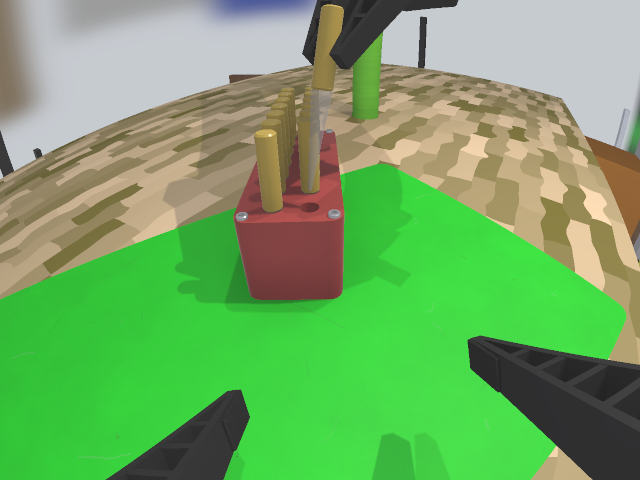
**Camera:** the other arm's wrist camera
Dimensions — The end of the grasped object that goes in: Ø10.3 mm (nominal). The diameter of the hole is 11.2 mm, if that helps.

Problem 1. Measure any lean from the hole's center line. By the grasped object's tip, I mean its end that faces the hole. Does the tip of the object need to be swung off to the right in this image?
Yes.

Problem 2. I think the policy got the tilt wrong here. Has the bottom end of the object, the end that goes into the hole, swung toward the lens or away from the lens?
toward

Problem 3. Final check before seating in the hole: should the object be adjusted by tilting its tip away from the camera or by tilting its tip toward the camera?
It should be adjusted by tilting its tip 10° away from the camera.
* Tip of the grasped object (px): (309, 190)
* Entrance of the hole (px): (309, 207)
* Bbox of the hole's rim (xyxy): [299, 202, 319, 212]
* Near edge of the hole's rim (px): (309, 212)
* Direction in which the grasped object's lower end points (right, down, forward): [-0.12, 0.90, 0.43]
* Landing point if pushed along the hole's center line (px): (310, 206)
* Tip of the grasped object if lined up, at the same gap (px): (308, 190)
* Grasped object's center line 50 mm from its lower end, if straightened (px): (305, 98)
